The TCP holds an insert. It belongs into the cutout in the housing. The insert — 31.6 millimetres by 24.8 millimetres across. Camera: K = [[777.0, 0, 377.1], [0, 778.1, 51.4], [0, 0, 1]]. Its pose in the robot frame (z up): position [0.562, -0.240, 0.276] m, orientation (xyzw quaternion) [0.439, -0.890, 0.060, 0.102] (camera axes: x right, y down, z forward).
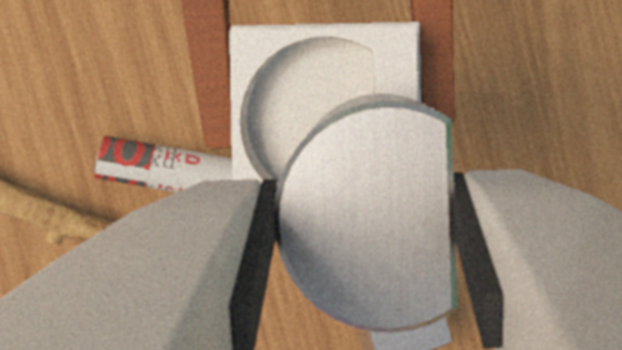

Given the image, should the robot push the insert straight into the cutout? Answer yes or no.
No. Shift the insert 11 mm to the left and 10 mm toward the top of the picture. Then push it straight in.
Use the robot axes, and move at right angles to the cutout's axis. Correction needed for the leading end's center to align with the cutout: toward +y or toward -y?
+y
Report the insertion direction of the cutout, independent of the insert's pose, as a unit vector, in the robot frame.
[-0.13, -0.16, -0.98]
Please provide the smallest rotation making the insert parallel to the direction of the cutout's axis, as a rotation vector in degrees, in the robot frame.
[0, 0, 0]
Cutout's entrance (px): (324, 121)
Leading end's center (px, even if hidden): (381, 178)
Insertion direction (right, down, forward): [-0.02, 0.02, 1.00]
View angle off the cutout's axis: 4°
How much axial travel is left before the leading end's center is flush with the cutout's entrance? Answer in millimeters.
Hard to tell from nearly end-on: about 0 to 13 mm. A look from the side would settle it.
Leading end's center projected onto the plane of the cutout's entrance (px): (380, 175)
